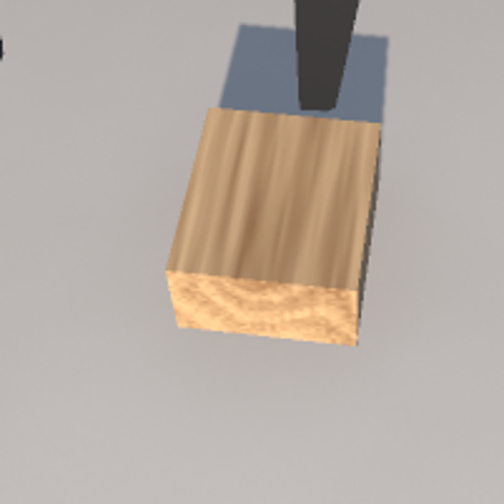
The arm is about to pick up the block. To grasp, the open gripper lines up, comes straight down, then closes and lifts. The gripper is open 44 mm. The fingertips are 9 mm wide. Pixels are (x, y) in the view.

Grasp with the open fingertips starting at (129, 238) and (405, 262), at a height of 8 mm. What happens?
It's held firmly, and lifts cleanly.
